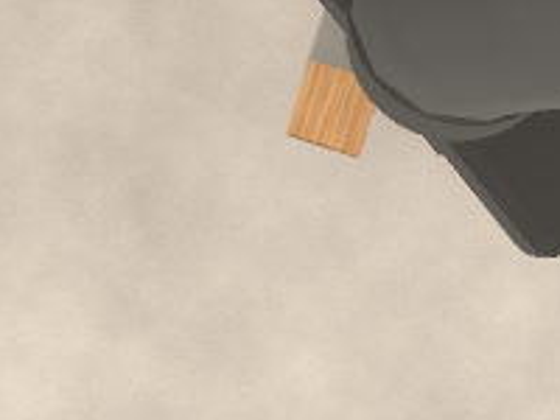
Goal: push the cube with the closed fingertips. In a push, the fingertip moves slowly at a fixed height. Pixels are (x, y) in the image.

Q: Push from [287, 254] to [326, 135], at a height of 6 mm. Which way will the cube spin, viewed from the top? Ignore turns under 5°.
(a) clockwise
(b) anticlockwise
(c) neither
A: c
